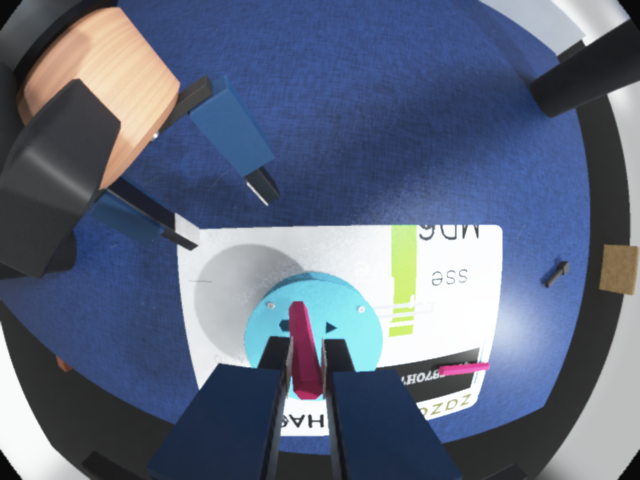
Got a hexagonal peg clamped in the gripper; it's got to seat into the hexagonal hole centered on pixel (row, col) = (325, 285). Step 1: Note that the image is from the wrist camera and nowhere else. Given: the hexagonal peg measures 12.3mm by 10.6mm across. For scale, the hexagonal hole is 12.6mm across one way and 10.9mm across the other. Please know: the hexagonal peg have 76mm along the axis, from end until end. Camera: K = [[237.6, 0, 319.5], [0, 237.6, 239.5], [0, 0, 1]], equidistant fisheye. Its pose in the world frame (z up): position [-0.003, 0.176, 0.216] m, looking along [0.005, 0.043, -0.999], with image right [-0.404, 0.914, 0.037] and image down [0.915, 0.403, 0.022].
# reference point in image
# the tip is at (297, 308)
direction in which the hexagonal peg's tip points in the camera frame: [-0.14, -0.15, 0.98]
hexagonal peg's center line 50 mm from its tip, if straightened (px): (292, 340)
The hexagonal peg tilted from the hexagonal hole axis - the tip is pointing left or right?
left
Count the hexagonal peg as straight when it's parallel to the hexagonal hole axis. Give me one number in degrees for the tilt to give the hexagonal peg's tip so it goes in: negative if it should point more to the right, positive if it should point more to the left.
-7°
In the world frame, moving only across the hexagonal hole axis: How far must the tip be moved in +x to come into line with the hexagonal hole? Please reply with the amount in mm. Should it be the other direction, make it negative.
26.8
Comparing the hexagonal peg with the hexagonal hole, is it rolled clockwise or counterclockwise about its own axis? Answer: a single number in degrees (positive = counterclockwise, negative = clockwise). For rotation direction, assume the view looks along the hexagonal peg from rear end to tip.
1
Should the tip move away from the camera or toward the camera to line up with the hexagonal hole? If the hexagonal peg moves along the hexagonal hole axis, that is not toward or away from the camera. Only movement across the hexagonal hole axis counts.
away
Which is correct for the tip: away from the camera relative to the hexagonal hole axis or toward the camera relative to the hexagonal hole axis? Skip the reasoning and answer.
toward
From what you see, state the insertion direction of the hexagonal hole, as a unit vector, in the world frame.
[0.00, 0.00, -1.00]
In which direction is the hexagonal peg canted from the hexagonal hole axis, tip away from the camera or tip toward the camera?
toward
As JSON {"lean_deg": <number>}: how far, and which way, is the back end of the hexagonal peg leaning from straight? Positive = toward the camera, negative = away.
{"lean_deg": -6}
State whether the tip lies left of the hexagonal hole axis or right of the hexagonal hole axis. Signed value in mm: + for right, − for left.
5.5
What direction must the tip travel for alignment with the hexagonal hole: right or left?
left
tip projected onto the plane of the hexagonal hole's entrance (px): (299, 297)
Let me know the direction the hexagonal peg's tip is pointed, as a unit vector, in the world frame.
[-0.08, -0.14, -0.99]
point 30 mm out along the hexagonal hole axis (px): (281, 342)
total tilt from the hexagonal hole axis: 9°
